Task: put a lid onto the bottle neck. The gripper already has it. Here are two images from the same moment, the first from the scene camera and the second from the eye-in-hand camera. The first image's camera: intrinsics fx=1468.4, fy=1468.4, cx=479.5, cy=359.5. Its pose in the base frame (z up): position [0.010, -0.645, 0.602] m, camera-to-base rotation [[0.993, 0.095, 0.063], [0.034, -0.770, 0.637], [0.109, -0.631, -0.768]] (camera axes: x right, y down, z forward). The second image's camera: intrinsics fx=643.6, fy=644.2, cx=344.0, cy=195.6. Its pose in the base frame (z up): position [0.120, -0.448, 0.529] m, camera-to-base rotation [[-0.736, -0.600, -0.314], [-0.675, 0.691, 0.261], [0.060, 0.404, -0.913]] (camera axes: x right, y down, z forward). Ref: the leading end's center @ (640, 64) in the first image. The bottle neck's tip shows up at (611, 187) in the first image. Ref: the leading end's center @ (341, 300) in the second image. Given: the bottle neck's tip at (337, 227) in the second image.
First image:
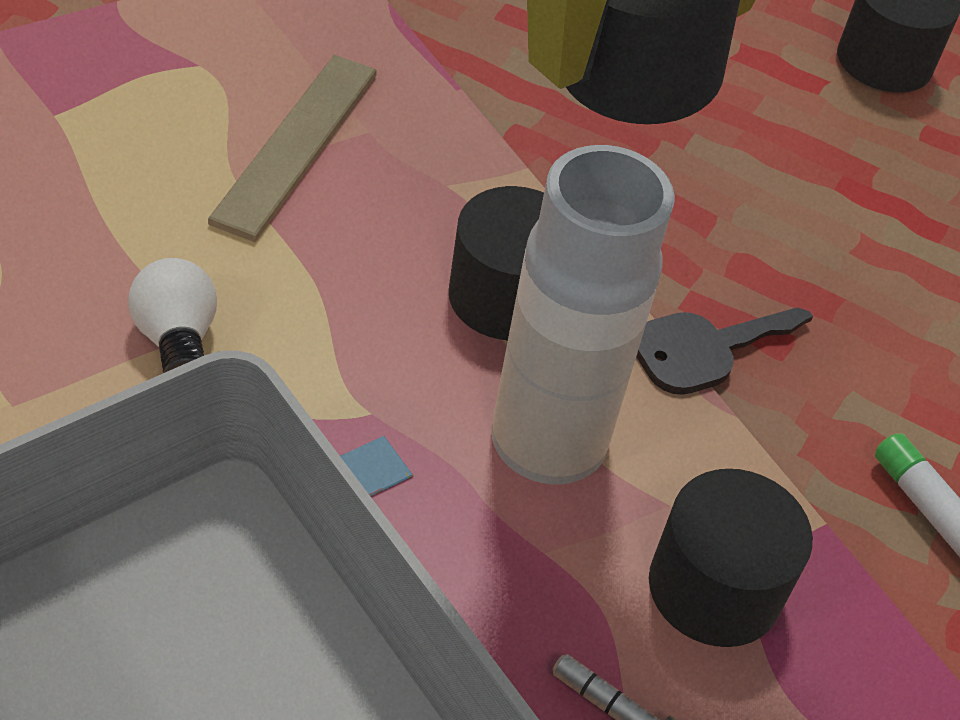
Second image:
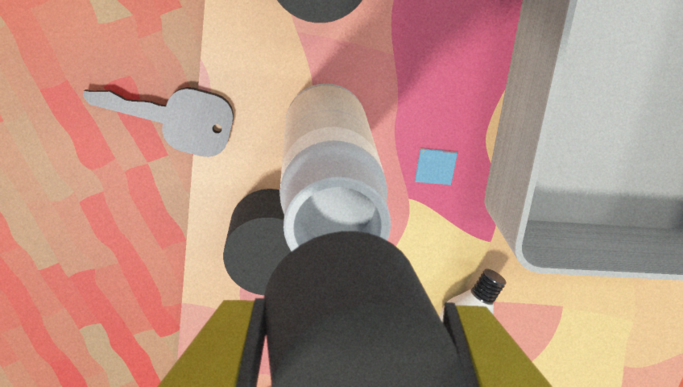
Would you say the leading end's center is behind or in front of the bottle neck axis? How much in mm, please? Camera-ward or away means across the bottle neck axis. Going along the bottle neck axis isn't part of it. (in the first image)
Behind, 1 mm
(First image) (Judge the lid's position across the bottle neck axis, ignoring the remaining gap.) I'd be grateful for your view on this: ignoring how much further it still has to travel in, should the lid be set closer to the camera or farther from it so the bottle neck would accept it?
closer
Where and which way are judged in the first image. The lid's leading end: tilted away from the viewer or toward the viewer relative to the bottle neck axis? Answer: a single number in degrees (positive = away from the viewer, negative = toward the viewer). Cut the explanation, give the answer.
5
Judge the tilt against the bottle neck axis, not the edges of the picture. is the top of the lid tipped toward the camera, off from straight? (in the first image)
yes
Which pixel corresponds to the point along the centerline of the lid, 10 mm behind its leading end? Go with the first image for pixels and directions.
(645, 29)
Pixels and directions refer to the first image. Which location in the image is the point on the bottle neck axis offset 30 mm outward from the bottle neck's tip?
(635, 88)
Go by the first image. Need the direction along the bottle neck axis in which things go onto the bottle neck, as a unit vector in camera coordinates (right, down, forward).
[-0.11, 0.63, 0.77]
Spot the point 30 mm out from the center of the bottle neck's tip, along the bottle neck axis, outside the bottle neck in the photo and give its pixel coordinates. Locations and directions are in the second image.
(344, 284)
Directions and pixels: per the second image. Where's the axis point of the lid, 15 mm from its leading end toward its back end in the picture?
(353, 339)
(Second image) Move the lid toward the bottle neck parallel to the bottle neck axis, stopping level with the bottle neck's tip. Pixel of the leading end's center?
(334, 230)
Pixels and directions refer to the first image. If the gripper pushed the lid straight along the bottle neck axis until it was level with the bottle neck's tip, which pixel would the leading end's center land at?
(611, 183)
